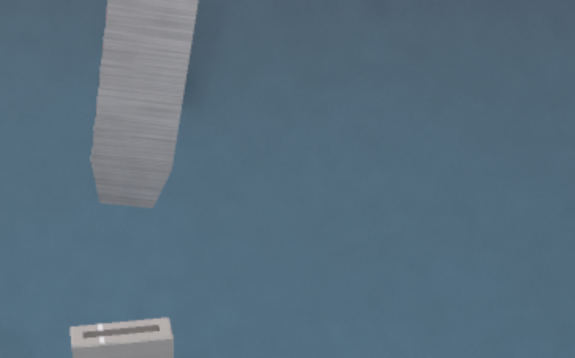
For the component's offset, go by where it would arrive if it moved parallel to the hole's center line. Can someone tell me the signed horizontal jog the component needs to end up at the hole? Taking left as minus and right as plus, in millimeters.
-2.5 mm
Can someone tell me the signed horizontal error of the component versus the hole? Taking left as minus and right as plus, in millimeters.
+2.5 mm
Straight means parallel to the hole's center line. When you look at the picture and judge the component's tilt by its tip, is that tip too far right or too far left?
The tip is too far left.
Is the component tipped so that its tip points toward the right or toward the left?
Its tip points toward the left.
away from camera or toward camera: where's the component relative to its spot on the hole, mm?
away from camera, 3.7 mm
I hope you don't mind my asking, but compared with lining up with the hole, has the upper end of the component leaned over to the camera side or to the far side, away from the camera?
Far side
